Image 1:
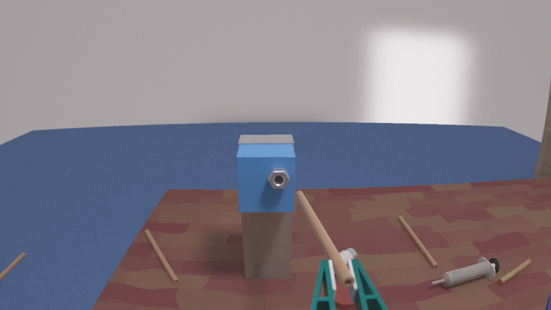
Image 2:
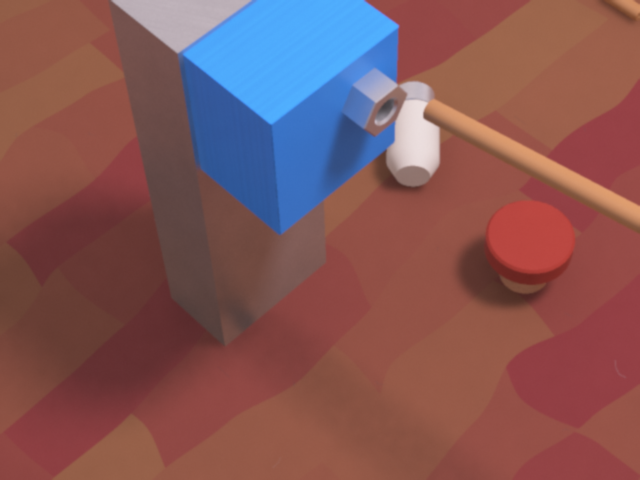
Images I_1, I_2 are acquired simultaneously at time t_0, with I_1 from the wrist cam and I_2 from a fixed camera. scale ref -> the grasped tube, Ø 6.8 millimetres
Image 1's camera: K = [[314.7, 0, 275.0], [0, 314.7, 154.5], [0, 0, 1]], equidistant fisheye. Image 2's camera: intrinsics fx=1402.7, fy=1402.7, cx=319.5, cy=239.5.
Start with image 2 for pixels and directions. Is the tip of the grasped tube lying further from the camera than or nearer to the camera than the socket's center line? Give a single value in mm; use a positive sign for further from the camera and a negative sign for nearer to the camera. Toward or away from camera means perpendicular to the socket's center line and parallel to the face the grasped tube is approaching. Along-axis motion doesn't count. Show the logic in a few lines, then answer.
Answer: Image 2: tip at (429, 109), socket at (386, 111)
Image 1: tip at (299, 194), socket at (278, 180)
Let g be the gap along the axis, d the offset away from image 2's camera, and s the offset downward in image 2
s ≈ -8.1 mm
In image 2 it looks 10.1 mm out along the axis: 0.9 g + 0.43 d = 10.1
In image 1 it looks 13.4 mm out along the axis: 0.39 g + 0.82 d + 0.42 s = 13.4
Solving: g = 1.9 mm, d = 19.6 mm
Final answer: 19.6

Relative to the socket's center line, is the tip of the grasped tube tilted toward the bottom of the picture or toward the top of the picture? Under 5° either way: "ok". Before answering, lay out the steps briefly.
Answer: Tip at (429, 109)
50 mm back along its center line: (567, 182)
If it were straight, that would be at (556, 203)
The difference has a component of 23.4 px toward the top of the picture
At about 3.51 px/mm, that's 23.4 / 3.51 = 6.7 mm
Its back end leans asin(6.7 / 50) = 8° that way, so its tip points toward the bottom of the picture
Final answer: Down

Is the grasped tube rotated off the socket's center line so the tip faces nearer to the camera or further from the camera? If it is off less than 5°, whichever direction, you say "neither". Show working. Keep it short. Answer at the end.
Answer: Tip at (429, 109)
50 mm back along its center line: (567, 182)
If it were straight, that would be at (556, 203)
The difference has a component of 2.8 px nearer to the camera
At about 1.09 px/mm, that's 2.8 / 1.09 = 2.6 mm
Its back end leans asin(2.6 / 50) = 3° that way, so its tip points further from the camera
Final answer: neither

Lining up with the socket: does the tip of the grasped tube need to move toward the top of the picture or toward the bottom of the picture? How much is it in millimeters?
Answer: Down, 8.1 mm

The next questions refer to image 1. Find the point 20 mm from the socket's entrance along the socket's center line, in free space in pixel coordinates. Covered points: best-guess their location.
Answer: (279, 190)

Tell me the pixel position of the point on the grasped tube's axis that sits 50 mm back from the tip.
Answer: (311, 216)

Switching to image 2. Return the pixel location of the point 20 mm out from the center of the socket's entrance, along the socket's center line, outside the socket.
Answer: (436, 149)

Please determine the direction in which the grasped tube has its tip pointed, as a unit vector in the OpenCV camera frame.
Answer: [-0.75, -0.46, 0.47]

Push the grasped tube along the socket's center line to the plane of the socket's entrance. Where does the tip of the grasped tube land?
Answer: (425, 106)

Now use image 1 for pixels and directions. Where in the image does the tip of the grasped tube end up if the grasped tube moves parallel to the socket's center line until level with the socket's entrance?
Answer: (298, 193)

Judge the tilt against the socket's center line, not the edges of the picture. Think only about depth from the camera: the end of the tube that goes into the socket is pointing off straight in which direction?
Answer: Away from the camera
